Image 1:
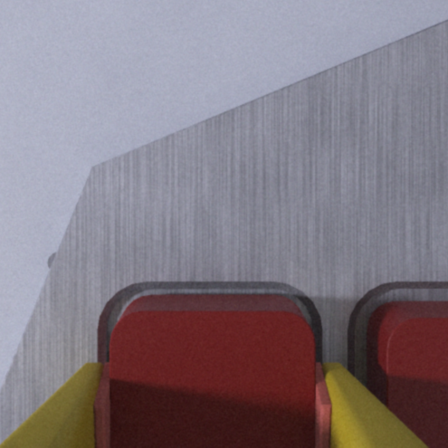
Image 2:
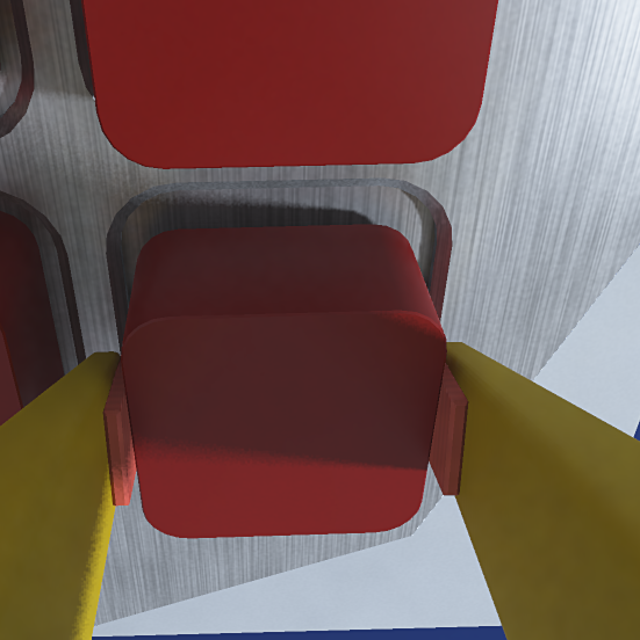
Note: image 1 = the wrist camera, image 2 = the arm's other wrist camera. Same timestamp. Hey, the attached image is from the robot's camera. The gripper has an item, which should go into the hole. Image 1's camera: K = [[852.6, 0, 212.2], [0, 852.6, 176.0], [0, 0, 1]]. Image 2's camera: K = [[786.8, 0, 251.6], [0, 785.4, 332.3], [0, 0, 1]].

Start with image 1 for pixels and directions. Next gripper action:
It's lined up and straight, so slide it straight in.
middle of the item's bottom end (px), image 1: (212, 385)
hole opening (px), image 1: (210, 394)
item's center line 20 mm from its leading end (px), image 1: (212, 411)
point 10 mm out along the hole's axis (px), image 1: (210, 406)
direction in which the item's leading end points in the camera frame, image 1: [0.00, -0.01, 1.00]
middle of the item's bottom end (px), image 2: (275, 340)
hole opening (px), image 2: (278, 328)
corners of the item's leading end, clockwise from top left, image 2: (132, 229), (418, 222), (392, 430), (156, 437)
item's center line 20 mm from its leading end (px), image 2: (282, 428)
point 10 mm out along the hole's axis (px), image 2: (282, 369)
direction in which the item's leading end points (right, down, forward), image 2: [-0.03, -0.59, 0.81]
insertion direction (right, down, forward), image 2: [-0.02, -0.59, 0.81]
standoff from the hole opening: 0.3 mm
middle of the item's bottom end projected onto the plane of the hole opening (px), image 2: (275, 339)
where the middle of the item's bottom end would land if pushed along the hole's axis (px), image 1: (212, 385)

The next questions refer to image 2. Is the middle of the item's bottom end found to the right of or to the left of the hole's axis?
left

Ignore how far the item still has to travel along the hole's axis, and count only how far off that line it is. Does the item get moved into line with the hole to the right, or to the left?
right
